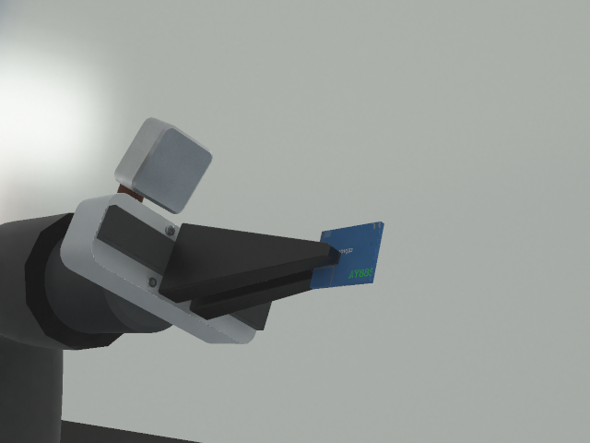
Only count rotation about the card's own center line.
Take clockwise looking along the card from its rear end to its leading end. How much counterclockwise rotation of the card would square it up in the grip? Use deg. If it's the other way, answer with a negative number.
+4
